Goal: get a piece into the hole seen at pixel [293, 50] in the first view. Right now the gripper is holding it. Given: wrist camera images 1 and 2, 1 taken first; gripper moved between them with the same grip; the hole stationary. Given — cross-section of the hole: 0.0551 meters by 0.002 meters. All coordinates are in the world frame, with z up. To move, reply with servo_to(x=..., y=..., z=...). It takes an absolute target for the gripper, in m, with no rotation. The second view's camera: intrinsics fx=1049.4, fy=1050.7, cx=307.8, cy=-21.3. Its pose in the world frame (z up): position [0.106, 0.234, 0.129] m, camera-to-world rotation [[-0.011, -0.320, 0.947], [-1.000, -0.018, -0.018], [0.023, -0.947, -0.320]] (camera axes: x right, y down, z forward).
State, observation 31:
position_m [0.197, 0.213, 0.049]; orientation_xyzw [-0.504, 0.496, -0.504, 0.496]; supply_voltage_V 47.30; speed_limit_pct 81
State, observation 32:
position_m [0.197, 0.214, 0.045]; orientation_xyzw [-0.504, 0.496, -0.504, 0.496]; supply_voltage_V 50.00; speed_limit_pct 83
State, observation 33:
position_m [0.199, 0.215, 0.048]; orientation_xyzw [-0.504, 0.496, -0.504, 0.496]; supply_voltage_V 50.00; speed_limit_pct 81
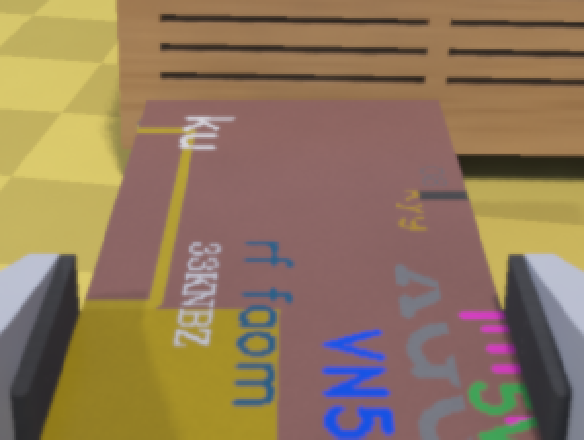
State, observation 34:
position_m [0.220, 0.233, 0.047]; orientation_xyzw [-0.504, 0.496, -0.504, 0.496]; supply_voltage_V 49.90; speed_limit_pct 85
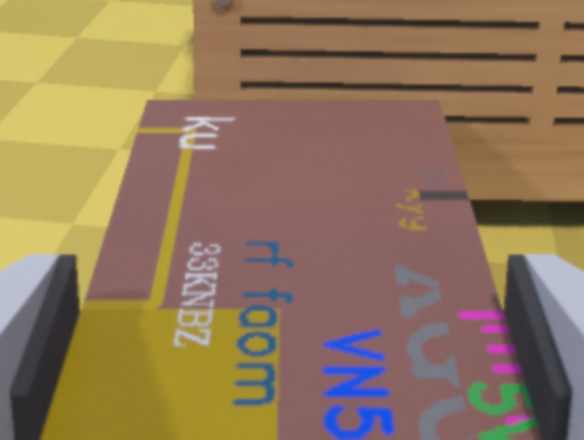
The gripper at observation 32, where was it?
[0.197, 0.214, 0.045]
